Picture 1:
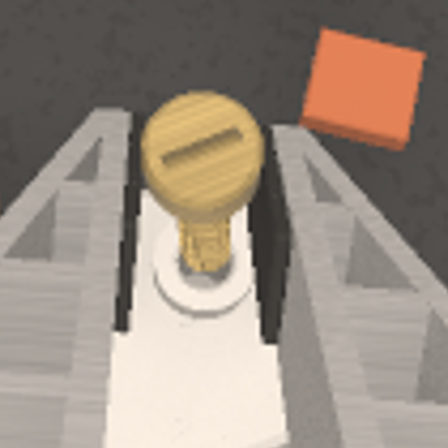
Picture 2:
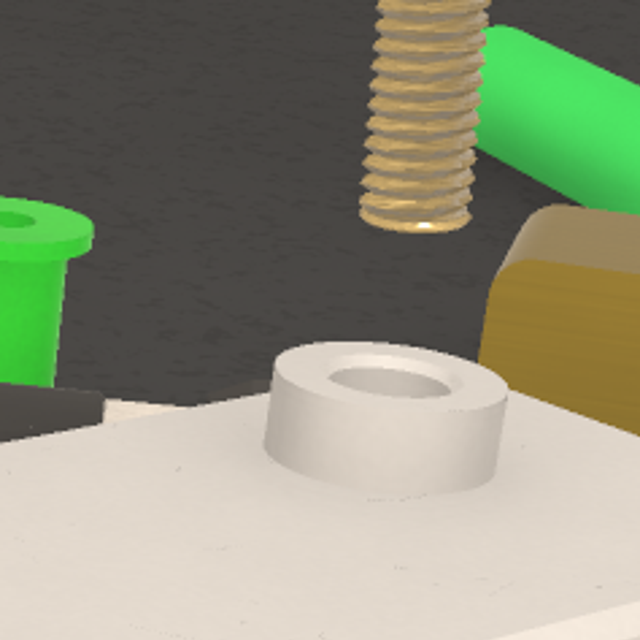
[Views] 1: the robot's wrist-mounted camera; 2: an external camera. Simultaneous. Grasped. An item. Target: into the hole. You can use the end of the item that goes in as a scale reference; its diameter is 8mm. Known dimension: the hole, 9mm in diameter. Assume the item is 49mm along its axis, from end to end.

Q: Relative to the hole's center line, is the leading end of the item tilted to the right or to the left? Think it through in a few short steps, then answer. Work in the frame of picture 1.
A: Leading end at (205, 248)
30 mm back along its center line: (203, 191)
If it were straight, that would be at (217, 192)
The difference has a component of 13.6 px to the left
At about 7.35 px/mm, that's 13.6 / 7.35 = 1.9 mm
Its rear end leans asin(1.9 / 30) = 4° that way, so its leading end points to the right
Final answer: right
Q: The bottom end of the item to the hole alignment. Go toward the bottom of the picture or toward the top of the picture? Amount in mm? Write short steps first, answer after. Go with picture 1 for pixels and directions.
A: Leading end at (205, 248), hole at (205, 259)
Gap along the axis ≈ 12.0 mm
Pushed straight in, it lands at (201, 266)
Its miss has a component of 7.3 px toward the bottom of the picture
Scale that way ≈ 6.02 px/mm
Offset = 7.3 / 6.02 = 1.2 mm
Final answer: 1.2 mm up
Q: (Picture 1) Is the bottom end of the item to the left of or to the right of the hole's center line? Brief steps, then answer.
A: Leading end at (205, 248), hole at (205, 259)
Gap along the axis ≈ 12.0 mm
Pushed straight in, it lands at (201, 266)
Its miss has a component of 4.0 px to the left
Scale that way ≈ 6.11 px/mm
Offset = 4.0 / 6.11 = 0.7 mm
Final answer: left
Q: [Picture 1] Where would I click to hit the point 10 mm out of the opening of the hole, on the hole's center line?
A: (208, 243)
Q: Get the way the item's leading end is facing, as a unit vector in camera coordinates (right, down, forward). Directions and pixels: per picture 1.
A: [-0.02, 0.33, 0.94]
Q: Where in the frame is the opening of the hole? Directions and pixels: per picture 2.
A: (391, 375)
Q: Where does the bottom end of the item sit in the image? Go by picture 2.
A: (414, 219)
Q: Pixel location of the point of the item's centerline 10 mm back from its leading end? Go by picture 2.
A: (426, 79)
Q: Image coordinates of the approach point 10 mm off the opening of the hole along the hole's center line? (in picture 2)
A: (411, 241)
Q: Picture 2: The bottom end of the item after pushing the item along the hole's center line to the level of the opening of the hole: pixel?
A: (389, 381)
